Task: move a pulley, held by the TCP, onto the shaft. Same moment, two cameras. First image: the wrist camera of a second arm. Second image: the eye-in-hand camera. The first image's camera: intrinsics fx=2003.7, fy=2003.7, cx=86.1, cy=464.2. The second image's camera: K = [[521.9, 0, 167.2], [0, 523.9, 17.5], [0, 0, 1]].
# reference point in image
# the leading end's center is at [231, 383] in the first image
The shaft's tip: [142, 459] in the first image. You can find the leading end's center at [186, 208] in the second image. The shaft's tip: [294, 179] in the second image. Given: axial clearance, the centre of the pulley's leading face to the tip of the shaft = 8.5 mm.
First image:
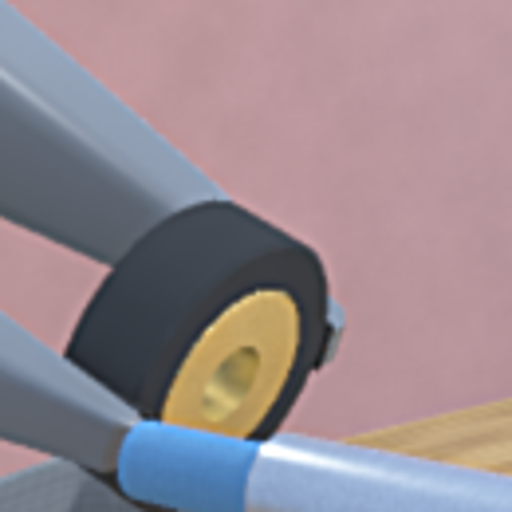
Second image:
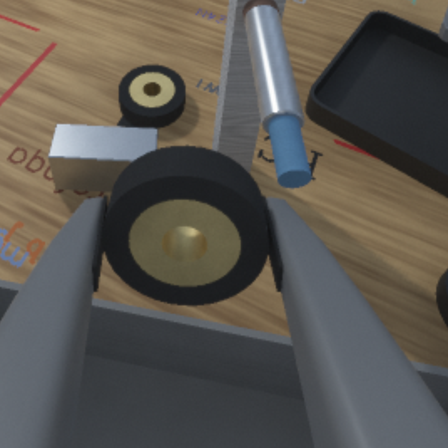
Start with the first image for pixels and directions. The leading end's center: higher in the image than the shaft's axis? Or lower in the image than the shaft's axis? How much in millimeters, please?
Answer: higher, 11.8 mm
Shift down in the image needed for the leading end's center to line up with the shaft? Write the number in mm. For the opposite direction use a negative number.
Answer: 11.8
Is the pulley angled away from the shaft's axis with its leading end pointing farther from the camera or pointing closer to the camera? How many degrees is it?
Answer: farther, 4 degrees
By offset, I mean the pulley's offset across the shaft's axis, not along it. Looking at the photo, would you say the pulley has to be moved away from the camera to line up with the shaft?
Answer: No
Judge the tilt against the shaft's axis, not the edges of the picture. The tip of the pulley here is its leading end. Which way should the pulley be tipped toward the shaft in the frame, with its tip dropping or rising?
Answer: rising
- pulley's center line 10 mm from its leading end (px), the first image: [177, 348]
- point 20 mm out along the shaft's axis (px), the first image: [17, 432]
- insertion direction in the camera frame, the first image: [0.78, 0.18, -0.60]
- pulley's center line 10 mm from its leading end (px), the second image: [184, 235]
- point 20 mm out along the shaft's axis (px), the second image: [308, 248]
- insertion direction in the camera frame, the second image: [0.00, -0.66, 0.75]
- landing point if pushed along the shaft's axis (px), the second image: [185, 180]
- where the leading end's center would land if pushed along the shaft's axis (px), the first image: [283, 393]
